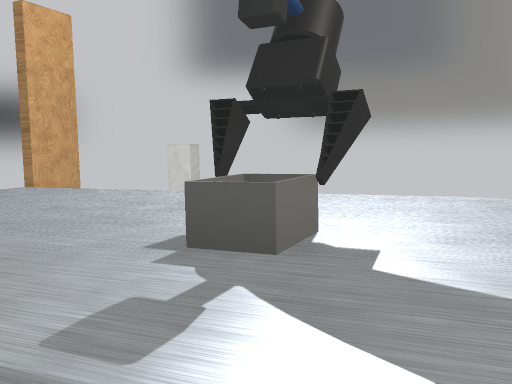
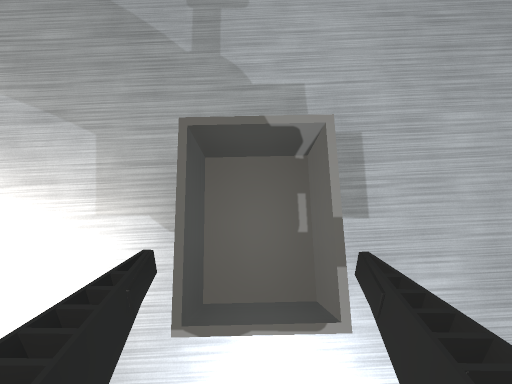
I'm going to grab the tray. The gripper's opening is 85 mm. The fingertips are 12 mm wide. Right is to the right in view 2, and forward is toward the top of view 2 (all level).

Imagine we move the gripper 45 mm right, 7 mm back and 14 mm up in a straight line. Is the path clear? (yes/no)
no
